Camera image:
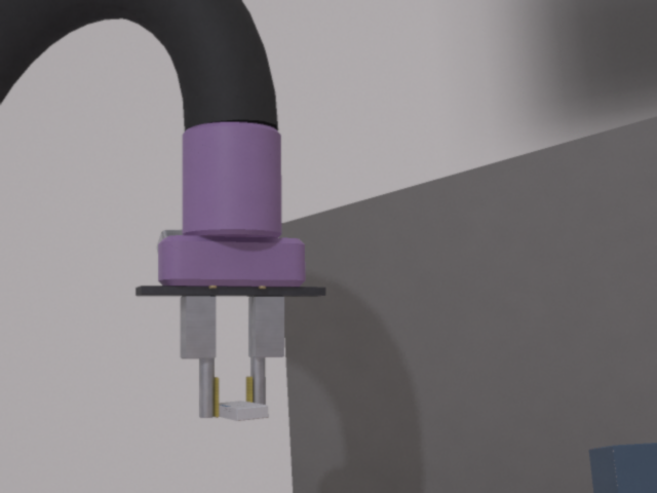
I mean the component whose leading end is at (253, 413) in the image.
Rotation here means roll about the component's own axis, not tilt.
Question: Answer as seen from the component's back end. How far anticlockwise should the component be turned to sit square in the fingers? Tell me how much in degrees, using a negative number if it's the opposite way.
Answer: 4.1
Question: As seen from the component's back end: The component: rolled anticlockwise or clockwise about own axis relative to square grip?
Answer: clockwise
